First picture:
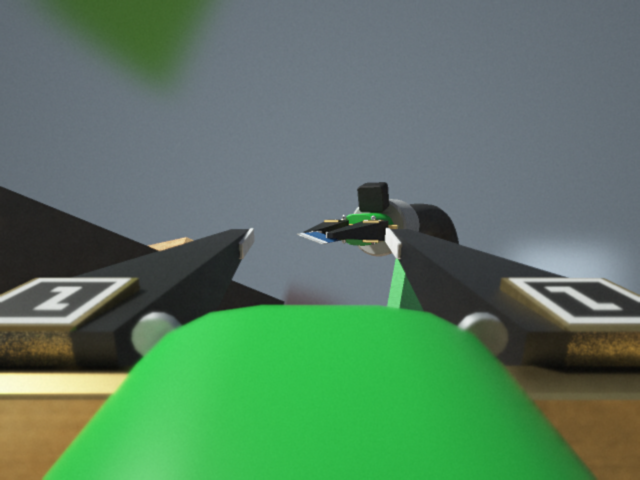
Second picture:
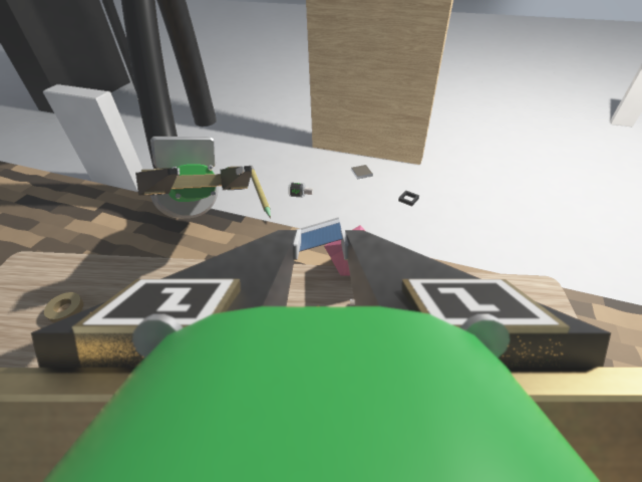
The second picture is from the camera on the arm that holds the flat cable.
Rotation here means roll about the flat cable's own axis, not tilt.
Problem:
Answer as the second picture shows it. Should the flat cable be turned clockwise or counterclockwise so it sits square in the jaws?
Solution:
Clockwise
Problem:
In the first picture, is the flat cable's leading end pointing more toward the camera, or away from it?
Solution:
Toward
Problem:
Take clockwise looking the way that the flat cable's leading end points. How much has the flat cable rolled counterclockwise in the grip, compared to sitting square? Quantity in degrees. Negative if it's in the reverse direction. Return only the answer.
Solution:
+17
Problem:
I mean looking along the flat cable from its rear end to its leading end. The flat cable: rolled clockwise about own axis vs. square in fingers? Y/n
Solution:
No
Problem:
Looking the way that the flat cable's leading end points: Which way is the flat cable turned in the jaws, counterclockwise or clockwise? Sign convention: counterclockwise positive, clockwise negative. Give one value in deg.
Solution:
+17
